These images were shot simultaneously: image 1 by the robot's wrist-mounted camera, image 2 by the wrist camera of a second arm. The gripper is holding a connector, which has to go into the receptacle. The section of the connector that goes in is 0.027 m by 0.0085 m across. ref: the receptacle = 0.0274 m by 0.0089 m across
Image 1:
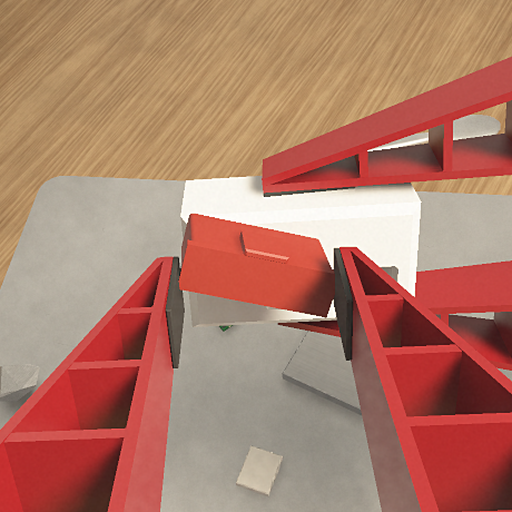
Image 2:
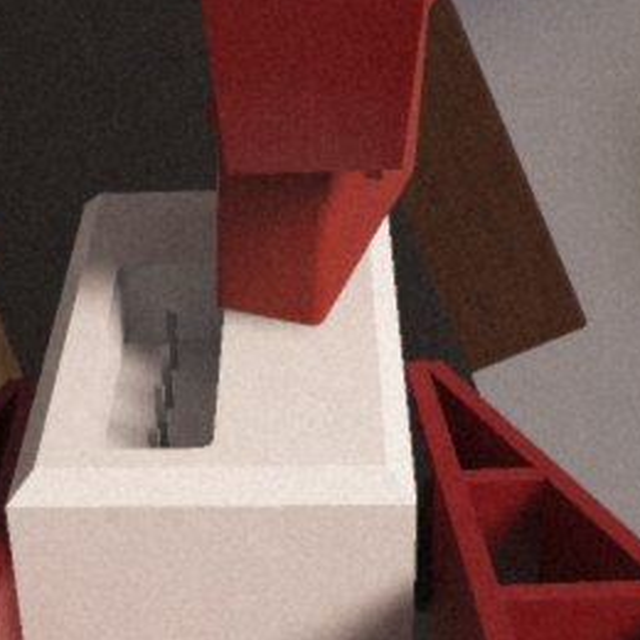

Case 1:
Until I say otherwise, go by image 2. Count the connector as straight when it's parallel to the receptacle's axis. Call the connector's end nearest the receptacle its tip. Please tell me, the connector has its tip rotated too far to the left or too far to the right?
Too far to the left.

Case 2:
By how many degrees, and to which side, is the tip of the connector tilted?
3° to the left

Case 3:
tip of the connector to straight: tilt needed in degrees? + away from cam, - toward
-4°

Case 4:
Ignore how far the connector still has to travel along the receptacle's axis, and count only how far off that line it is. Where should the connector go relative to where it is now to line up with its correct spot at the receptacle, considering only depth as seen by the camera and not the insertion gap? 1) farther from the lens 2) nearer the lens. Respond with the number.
2

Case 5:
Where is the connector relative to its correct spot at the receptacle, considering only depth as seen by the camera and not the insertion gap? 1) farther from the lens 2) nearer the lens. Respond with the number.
1

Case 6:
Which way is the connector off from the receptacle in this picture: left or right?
right

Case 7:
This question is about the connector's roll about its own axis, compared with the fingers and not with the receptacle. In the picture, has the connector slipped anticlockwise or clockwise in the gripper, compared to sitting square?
clockwise

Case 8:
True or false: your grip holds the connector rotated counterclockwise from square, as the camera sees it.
False

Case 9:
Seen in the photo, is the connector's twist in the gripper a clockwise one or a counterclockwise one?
It's a clockwise twist.

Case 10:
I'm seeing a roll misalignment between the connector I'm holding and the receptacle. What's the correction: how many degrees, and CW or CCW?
18° CCW

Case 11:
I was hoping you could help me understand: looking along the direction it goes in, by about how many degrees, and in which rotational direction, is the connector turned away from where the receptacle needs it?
18° clockwise
